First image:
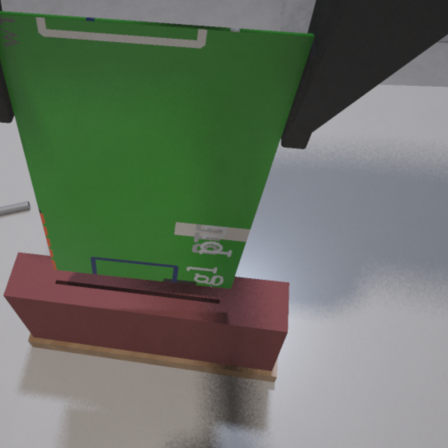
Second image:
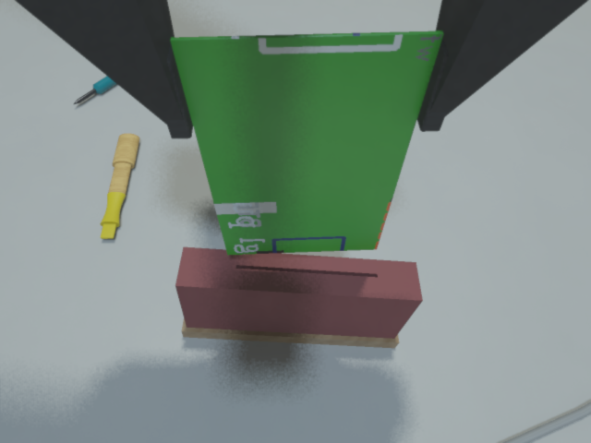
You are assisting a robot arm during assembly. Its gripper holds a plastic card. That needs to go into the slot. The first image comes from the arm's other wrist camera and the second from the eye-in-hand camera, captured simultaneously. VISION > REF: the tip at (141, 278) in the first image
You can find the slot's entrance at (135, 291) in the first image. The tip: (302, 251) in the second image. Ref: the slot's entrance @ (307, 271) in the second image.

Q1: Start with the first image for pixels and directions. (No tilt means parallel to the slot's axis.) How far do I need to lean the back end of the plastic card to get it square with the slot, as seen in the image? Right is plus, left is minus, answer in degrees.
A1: -6.0°

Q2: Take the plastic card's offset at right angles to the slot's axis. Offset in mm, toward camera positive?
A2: 2.1 mm
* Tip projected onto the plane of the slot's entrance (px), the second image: (298, 268)

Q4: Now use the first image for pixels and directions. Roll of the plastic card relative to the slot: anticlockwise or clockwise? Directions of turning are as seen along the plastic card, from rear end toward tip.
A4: Anticlockwise

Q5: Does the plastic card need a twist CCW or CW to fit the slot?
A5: It needs a 3.5° twist CW.
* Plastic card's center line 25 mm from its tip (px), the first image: (142, 231)
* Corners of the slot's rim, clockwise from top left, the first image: (58, 280), (217, 299), (216, 303), (57, 284)
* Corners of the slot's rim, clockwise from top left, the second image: (238, 265), (375, 273), (375, 277), (238, 268)

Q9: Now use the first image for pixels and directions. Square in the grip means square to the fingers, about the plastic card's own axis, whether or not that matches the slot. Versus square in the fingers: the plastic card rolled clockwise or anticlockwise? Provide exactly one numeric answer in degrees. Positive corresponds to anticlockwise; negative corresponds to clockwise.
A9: 0.0
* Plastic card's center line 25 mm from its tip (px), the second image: (303, 212)
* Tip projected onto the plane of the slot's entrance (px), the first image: (144, 295)
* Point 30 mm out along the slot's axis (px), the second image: (318, 225)
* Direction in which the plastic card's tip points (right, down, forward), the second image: [0.00, 0.56, 0.83]

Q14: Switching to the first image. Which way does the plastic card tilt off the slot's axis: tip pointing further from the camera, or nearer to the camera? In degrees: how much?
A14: 0.7° nearer
